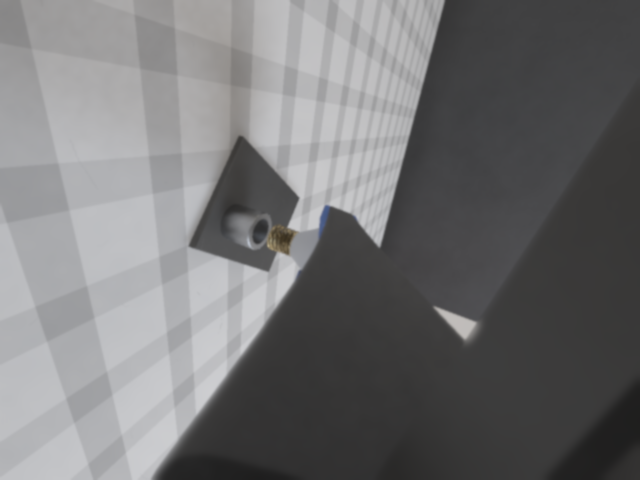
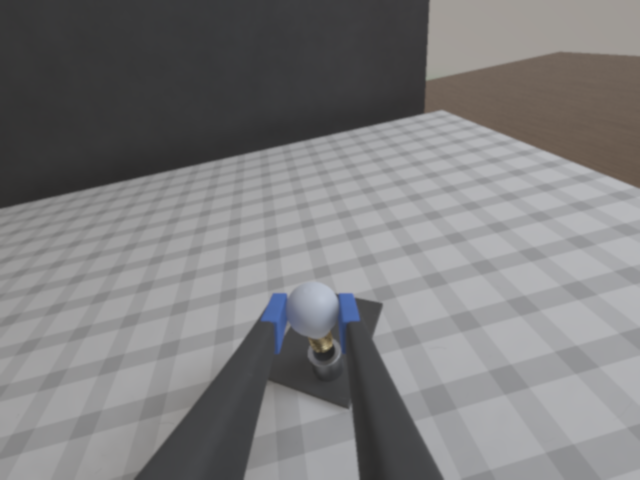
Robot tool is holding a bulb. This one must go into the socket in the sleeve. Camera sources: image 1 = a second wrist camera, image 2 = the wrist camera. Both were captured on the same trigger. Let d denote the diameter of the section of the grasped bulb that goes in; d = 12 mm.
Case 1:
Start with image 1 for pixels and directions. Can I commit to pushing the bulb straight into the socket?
Yes. It's lined up and straight, so slide it straight in.
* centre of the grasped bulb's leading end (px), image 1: (274, 236)
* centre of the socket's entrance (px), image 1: (260, 231)
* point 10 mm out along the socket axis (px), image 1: (279, 238)
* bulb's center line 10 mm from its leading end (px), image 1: (293, 243)
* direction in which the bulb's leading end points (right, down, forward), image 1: [-0.89, -0.31, 0.33]
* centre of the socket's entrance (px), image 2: (323, 350)
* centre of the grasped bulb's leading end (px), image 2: (321, 342)
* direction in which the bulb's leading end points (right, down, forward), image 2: [0.15, 0.78, 0.60]
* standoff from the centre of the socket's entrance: 7.5 mm
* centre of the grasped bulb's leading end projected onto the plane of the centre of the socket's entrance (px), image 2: (324, 350)
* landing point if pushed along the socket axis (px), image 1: (260, 231)
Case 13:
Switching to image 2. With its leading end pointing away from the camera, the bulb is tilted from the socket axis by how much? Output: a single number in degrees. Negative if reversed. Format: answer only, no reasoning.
0
